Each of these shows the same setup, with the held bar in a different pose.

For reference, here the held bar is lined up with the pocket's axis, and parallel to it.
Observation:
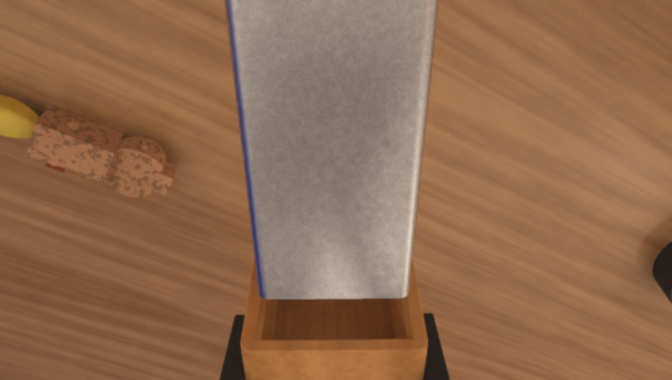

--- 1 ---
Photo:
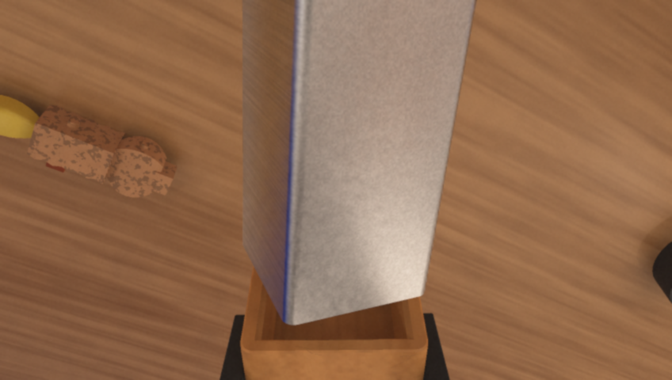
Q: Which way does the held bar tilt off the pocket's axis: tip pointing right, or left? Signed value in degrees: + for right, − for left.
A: -4

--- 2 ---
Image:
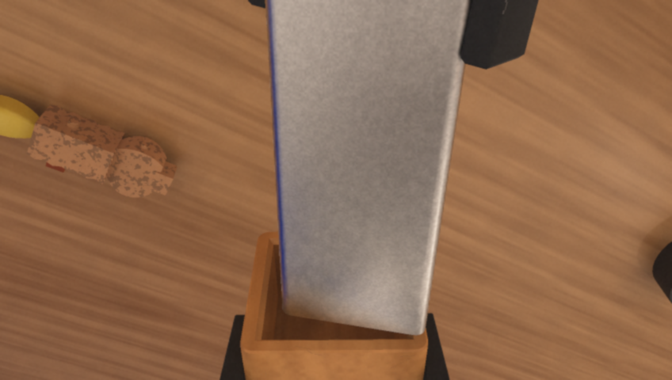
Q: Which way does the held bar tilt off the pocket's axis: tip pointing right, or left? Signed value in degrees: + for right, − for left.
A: -1

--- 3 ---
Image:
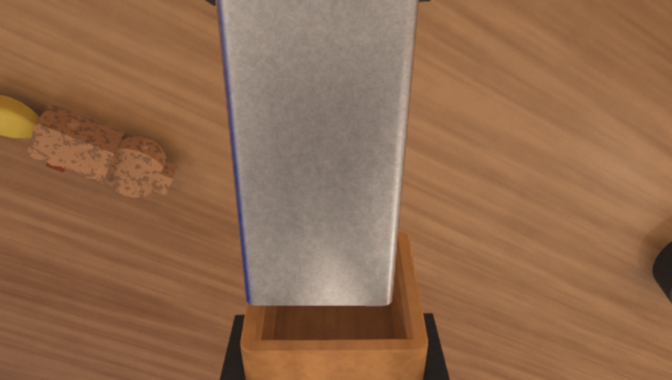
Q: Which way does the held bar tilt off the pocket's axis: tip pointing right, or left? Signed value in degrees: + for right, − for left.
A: -1

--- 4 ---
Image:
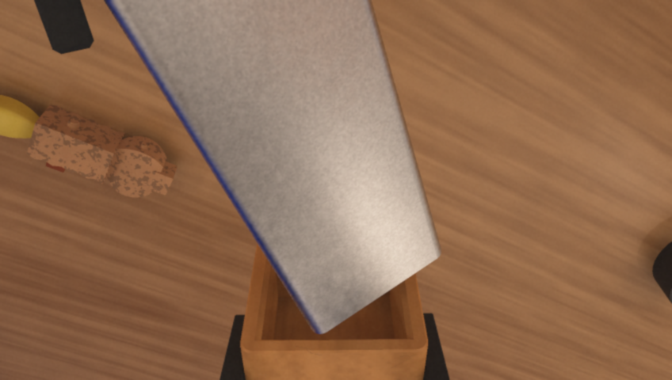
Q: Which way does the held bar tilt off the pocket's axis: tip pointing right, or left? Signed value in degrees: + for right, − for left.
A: 17

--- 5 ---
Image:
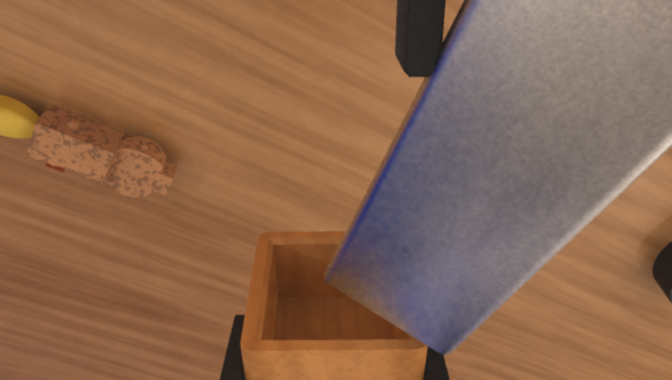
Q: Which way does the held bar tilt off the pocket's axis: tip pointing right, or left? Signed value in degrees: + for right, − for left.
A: -17

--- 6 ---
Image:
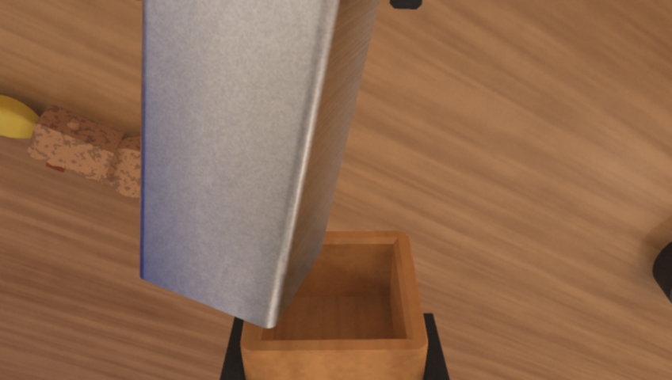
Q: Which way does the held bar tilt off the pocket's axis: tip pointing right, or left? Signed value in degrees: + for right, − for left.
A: -12

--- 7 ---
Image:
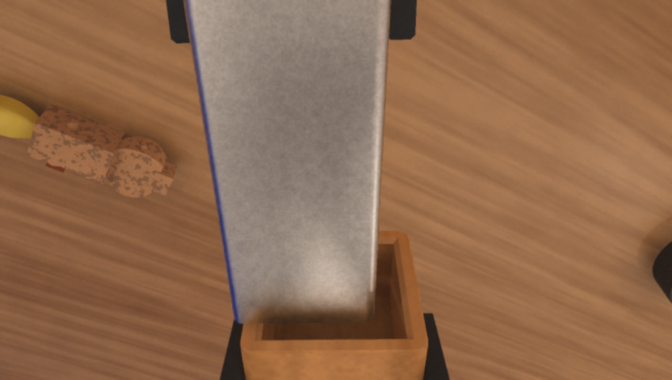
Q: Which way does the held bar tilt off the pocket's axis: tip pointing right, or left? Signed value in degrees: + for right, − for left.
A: 0
